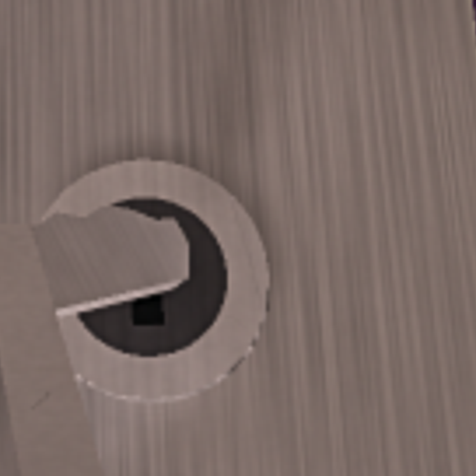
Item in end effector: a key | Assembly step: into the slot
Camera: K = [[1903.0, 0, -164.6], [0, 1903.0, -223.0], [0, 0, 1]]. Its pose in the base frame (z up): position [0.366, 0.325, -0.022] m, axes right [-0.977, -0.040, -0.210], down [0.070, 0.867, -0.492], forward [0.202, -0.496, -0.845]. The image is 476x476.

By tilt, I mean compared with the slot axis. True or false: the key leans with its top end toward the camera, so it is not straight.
True

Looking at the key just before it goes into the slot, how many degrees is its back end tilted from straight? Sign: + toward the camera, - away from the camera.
+16°

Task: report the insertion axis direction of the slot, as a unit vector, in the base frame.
[0.00, 0.00, -1.00]

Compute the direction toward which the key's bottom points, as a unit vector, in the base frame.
[-0.45, -0.33, -0.83]

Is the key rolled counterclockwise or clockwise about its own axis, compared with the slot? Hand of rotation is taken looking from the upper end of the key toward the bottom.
Counterclockwise

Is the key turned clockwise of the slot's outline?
No.

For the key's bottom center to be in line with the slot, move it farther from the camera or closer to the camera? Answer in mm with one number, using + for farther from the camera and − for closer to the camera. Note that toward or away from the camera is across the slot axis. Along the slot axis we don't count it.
-1.3

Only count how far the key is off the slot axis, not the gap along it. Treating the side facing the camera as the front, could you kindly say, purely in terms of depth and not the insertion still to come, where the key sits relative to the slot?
Behind it

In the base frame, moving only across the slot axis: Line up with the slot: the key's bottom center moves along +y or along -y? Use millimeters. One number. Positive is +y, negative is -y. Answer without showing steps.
1.9

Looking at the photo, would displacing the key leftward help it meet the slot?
Yes
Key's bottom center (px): [173, 237]
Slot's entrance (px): [146, 275]
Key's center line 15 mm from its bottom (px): [80, 255]
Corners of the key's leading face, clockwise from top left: [157, 230], [174, 218], [188, 244], [171, 255]
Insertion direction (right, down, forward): [0.21, 0.49, 0.84]
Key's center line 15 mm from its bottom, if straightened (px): [161, 182]
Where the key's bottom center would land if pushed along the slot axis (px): [176, 253]
